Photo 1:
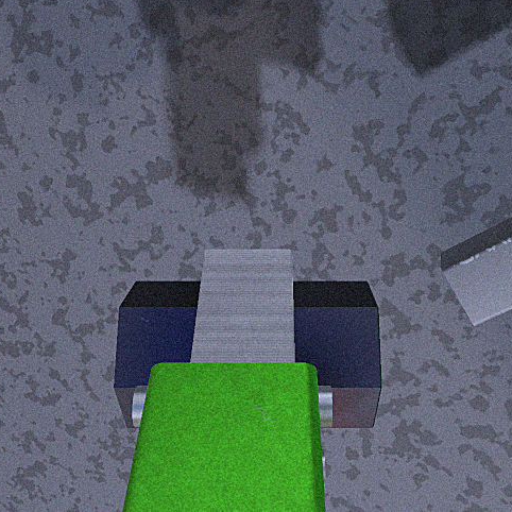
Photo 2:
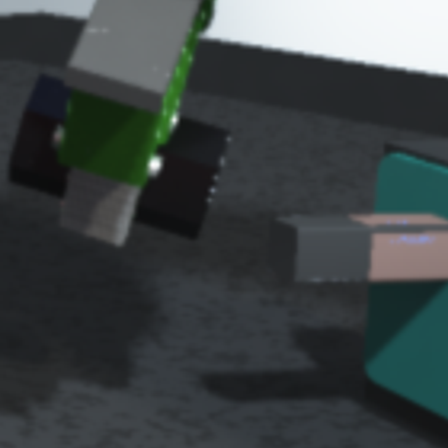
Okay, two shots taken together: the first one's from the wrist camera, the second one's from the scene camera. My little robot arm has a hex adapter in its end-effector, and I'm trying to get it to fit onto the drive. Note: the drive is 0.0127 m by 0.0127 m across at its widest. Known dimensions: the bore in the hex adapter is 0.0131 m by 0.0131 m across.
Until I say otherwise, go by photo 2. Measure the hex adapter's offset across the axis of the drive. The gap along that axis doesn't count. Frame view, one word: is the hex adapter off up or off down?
up

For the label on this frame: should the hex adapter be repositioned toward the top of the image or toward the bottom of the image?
Bottom

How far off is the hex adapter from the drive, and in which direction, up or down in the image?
14 mm up

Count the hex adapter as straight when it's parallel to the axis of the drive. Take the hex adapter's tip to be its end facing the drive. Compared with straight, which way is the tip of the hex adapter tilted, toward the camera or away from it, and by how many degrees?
Toward the camera, 28°

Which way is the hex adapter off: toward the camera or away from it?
Toward the camera, 3 mm.

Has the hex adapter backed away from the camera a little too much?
No

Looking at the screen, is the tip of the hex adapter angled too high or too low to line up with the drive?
Too low

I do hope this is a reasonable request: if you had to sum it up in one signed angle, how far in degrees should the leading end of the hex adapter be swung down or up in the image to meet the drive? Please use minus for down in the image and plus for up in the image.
+19°

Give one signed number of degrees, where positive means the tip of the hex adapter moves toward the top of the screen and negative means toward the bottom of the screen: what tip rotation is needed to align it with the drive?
19
